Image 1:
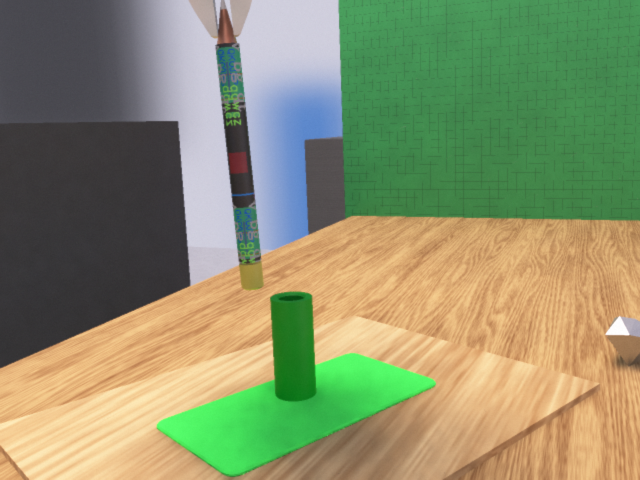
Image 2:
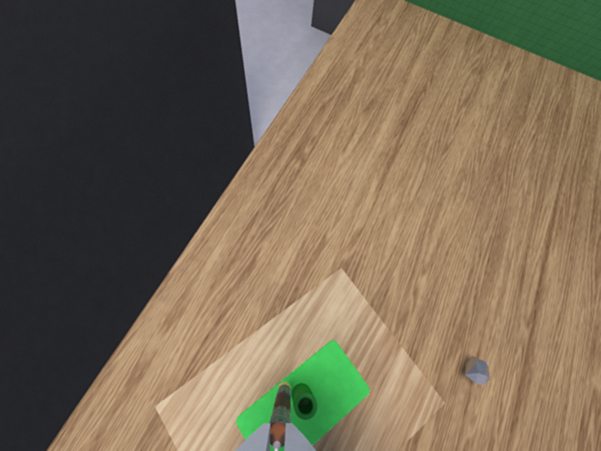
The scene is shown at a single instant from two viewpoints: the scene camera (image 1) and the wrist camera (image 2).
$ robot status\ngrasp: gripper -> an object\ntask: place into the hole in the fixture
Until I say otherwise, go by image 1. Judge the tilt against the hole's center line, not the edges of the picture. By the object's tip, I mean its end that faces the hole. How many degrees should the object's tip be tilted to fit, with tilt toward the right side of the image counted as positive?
-3°

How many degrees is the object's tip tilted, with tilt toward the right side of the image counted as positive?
3°
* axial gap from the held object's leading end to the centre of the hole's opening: 2.3 mm

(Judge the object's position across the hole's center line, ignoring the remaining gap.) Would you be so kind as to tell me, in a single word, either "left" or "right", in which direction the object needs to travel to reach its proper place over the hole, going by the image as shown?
right

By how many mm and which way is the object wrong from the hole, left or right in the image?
18.8 mm left
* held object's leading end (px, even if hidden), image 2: (284, 389)
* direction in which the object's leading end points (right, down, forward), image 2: [-0.03, 0.34, 0.94]

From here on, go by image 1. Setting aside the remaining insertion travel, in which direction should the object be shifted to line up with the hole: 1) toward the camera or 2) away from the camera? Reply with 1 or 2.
1

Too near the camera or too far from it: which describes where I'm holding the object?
Too far from it.
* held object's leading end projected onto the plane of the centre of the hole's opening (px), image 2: (284, 388)
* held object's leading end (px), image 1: (252, 287)
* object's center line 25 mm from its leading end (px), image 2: (283, 394)
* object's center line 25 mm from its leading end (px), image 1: (247, 239)
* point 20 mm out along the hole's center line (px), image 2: (307, 412)
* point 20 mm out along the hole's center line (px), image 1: (289, 256)
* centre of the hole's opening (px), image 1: (291, 296)
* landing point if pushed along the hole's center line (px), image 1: (253, 292)
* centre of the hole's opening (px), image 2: (305, 406)

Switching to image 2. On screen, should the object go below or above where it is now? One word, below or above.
below

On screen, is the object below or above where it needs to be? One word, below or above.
above
